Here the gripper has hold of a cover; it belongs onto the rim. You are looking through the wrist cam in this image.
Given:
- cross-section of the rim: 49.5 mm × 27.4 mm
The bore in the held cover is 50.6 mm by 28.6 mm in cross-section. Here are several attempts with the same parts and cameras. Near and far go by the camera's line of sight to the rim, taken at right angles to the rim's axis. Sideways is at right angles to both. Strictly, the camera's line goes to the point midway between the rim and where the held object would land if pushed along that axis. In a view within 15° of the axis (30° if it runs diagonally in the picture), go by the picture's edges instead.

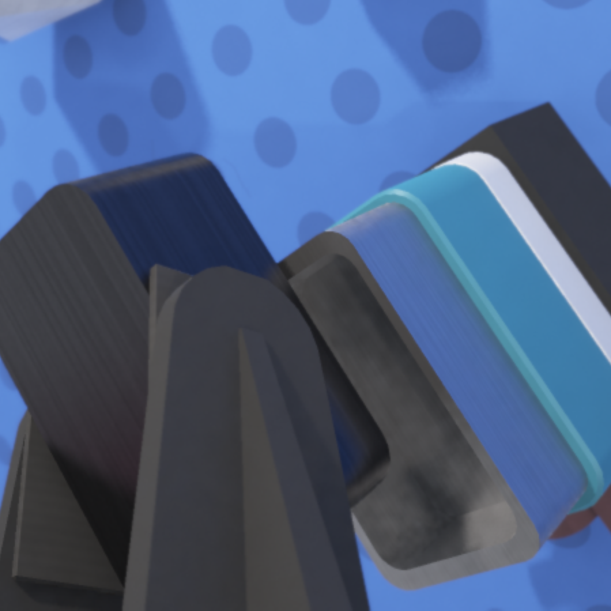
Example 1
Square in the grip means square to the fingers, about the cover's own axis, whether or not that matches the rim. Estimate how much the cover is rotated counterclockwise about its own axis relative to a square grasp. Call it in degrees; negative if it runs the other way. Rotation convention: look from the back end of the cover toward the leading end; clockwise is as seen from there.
0
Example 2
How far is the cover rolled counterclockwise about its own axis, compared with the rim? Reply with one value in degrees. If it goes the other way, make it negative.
0
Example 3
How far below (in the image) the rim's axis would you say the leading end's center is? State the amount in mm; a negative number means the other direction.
-19.0
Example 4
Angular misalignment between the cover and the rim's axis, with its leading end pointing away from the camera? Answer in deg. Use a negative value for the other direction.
4

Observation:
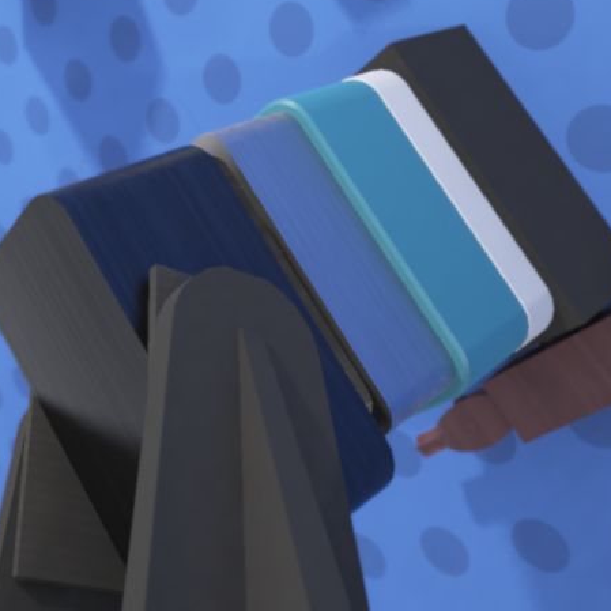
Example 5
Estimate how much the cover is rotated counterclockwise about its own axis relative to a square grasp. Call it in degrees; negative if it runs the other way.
0
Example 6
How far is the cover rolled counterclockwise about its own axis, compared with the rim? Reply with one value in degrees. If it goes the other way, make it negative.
0
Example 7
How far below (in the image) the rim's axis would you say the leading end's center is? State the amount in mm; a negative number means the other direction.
3.0
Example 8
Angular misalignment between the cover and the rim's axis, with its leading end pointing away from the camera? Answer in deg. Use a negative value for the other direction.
-4

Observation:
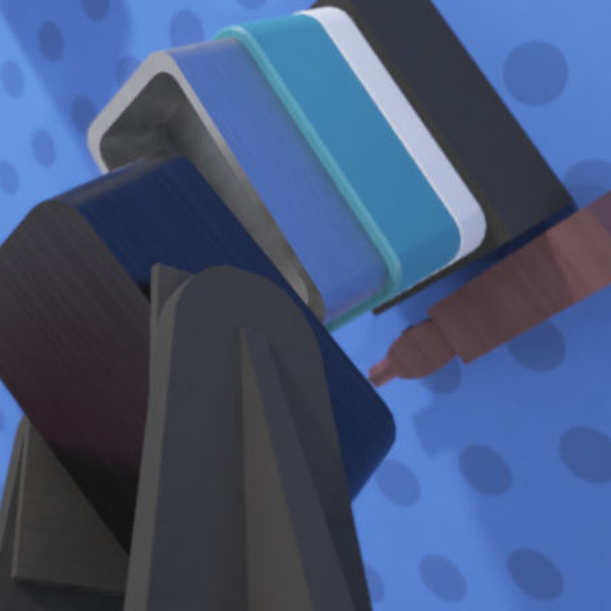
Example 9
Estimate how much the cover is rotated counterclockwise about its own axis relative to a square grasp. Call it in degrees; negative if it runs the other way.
3
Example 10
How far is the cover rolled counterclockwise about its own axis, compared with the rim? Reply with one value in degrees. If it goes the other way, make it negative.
3
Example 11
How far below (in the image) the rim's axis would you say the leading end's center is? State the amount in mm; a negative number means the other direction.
18.0
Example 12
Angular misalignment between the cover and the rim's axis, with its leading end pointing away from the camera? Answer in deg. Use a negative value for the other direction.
8

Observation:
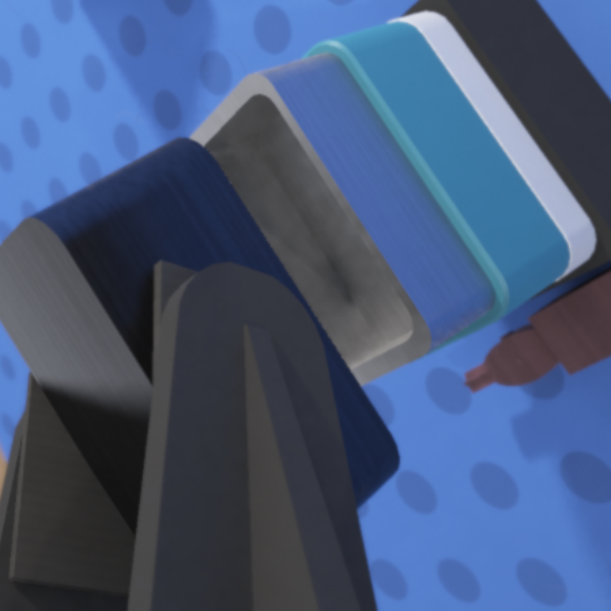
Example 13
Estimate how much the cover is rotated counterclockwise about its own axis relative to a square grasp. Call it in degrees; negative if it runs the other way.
-5
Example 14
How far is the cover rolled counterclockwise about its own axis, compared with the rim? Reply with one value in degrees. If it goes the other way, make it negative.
-6
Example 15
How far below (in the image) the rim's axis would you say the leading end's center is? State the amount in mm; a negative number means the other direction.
7.6
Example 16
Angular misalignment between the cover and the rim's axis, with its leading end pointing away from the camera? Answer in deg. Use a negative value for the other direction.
-6

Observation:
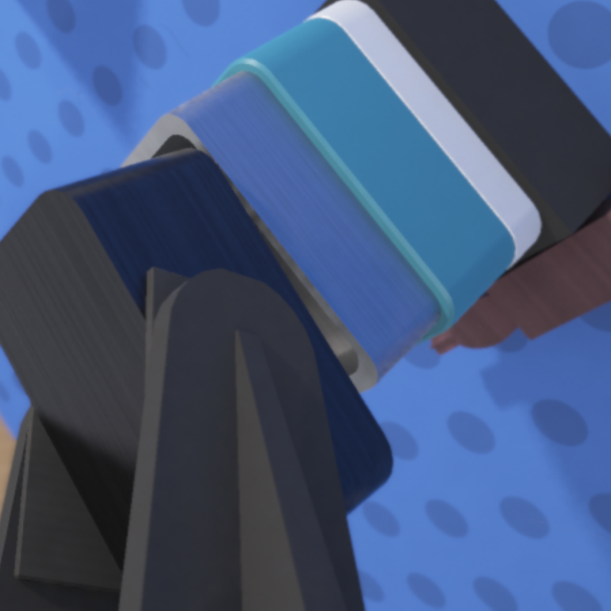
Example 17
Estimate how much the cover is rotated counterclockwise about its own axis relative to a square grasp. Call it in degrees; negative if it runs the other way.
0
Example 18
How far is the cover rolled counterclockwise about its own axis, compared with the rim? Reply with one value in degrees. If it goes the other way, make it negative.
0
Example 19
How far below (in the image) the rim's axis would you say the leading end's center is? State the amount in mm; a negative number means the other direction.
7.6
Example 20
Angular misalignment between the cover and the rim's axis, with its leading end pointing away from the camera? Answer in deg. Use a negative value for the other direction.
9

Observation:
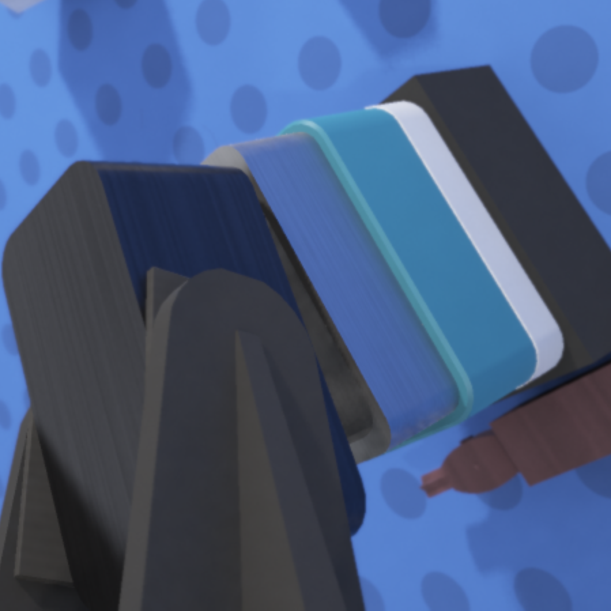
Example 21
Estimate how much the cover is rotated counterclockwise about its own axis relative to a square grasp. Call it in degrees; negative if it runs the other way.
0
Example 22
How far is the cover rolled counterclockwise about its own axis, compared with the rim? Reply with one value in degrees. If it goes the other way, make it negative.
0
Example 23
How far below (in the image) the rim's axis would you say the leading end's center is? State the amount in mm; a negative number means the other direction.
5.1
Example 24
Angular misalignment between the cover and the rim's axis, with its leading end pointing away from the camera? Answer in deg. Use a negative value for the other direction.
-2

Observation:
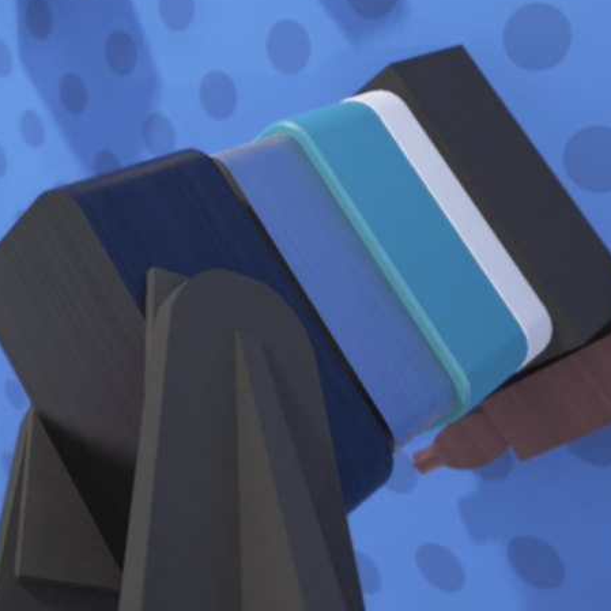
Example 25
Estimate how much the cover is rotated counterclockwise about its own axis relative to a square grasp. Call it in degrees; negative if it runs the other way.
0
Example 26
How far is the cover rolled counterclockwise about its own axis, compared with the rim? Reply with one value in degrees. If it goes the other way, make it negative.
0
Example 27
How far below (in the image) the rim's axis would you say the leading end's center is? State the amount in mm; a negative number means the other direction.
0.0
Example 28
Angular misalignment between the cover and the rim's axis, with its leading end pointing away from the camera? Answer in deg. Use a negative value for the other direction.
0

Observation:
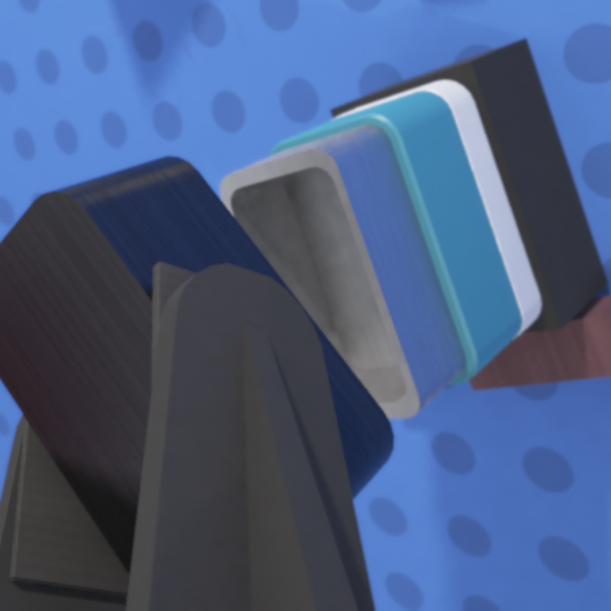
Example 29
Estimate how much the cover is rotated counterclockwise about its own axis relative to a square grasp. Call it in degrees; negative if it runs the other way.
4
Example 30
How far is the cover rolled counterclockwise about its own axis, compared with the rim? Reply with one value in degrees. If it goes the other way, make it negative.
23
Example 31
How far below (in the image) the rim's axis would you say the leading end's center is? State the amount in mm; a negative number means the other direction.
-1.3
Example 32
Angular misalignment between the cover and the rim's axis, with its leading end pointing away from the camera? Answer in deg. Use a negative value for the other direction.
9
